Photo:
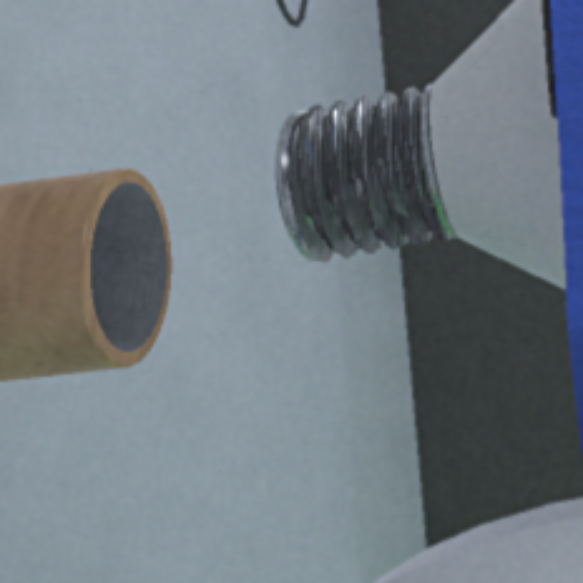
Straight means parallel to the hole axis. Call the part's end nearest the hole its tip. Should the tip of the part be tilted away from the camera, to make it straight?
No
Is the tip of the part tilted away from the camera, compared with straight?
Yes
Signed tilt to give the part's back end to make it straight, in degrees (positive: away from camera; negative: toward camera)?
+2.8°
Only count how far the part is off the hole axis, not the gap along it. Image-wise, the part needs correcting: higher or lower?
Lower
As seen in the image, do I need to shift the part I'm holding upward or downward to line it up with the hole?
downward
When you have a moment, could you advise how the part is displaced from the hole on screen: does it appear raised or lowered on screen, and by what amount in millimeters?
Raised, 9.3 mm
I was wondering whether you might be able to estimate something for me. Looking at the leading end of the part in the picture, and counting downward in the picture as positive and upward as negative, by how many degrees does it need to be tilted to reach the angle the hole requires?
-2.8°
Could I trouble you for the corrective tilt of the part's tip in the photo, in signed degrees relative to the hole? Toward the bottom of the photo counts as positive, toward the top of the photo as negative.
-2.8°
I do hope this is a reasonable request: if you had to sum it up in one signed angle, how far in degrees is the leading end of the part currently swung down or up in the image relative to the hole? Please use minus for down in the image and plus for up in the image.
-2.8°
